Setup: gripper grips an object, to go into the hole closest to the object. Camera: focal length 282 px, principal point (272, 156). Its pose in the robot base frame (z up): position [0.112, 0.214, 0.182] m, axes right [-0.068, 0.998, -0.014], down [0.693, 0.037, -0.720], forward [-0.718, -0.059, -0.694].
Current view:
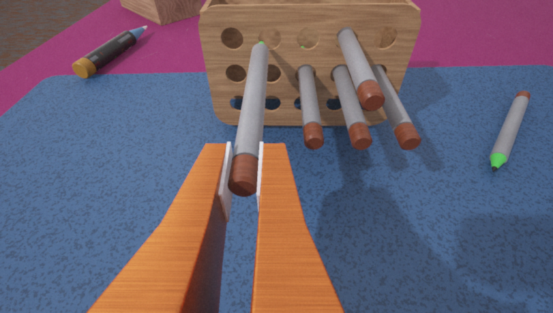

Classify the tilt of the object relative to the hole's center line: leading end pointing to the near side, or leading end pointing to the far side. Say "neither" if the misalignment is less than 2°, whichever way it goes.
neither

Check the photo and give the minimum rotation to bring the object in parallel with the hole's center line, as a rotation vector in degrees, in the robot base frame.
[0, 0, 0]

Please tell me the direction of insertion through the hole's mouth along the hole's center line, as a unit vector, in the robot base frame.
[-1.00, -0.04, 0.00]

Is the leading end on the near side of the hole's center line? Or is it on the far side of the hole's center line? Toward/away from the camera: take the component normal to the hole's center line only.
Far side

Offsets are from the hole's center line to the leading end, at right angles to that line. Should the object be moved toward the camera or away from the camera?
toward the camera
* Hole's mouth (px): (269, 39)
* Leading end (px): (261, 41)
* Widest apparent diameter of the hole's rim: 23 px
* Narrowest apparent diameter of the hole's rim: 23 px
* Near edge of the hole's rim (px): (271, 27)
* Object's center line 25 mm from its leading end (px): (259, 60)
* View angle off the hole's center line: 21.4°
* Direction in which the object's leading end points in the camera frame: [0.02, -0.69, 0.72]
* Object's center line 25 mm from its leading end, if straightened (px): (259, 60)
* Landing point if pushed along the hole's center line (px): (262, 39)
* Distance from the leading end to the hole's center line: 4.7 mm
